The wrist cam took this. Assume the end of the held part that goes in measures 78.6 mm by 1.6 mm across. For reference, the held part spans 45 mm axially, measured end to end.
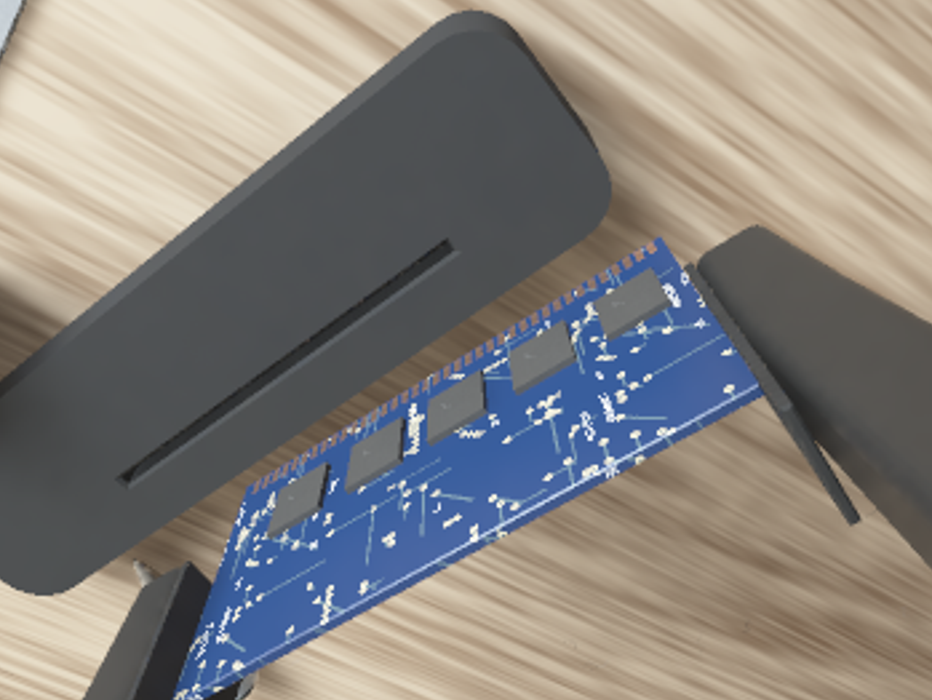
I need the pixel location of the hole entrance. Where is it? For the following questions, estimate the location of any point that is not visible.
(274, 374)
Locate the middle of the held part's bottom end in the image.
(443, 372)
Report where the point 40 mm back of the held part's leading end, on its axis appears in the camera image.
(441, 534)
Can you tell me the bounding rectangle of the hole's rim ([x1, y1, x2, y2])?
[123, 247, 449, 483]
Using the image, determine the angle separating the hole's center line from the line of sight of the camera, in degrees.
34.8°
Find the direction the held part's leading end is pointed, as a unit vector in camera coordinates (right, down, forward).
[0.00, -0.41, 0.91]
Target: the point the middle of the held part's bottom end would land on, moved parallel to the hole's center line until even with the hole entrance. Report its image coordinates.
(443, 329)
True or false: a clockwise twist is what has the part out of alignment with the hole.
True
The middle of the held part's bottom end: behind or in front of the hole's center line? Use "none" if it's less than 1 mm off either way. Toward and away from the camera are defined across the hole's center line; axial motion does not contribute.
In front
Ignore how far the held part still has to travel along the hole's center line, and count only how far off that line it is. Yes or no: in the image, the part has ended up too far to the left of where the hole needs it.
No
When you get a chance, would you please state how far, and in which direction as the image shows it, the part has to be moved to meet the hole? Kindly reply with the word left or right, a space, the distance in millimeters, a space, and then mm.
left 27.5 mm
